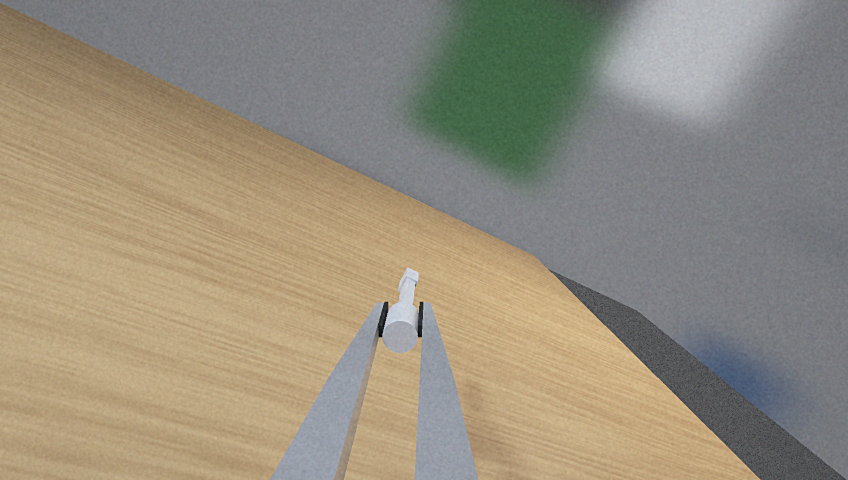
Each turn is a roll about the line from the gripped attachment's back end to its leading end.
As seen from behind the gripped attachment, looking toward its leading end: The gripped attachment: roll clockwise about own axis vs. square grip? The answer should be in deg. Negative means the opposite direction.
27

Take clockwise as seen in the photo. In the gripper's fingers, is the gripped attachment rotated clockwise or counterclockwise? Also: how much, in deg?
clockwise, 27 degrees
